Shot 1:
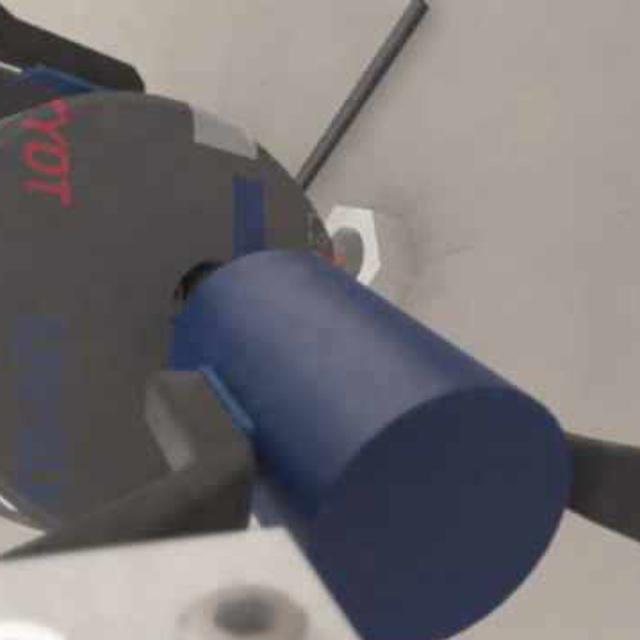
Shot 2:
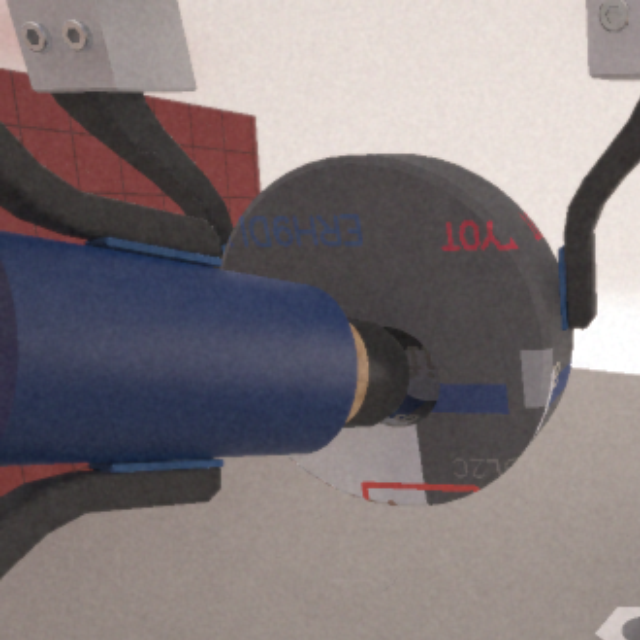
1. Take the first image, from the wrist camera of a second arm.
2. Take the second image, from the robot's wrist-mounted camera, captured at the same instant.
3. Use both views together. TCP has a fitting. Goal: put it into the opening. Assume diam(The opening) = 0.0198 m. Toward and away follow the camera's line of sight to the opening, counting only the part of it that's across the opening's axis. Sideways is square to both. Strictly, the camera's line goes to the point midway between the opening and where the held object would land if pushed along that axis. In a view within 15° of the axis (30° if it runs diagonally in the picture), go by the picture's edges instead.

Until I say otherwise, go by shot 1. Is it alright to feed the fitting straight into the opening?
No. Tilt the fitting's back end 19 degrees up in the image and 20 degrees farther from the camera, pivoting on its tip. Shift the fitting 1 mm down in the image and 2 mm farther from the camera. Then push it straight in.
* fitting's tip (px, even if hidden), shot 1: [241, 312]
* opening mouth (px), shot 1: [229, 321]
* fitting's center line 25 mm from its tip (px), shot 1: [303, 374]
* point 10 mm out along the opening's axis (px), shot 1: [270, 320]
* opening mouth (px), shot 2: [390, 378]
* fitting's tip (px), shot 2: [379, 375]
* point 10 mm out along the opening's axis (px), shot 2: [365, 393]
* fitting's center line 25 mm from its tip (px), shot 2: [254, 367]
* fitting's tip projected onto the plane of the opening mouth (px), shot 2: [394, 366]
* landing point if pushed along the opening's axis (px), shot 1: [216, 313]

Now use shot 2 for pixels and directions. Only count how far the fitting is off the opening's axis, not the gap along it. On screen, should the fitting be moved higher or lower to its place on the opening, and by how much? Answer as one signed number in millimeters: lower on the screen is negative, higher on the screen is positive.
-1 mm

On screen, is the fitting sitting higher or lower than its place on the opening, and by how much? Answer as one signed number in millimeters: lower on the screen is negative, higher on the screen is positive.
+1 mm
